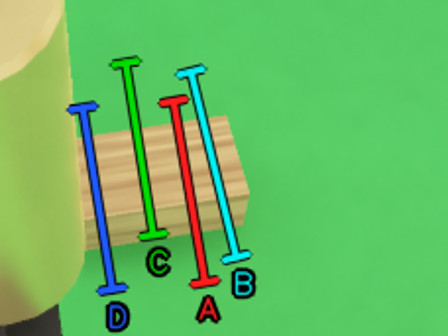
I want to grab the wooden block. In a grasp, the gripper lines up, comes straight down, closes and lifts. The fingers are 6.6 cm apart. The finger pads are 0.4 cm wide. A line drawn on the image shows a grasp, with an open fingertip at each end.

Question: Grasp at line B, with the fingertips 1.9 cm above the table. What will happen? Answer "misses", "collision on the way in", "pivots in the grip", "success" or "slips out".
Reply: misses
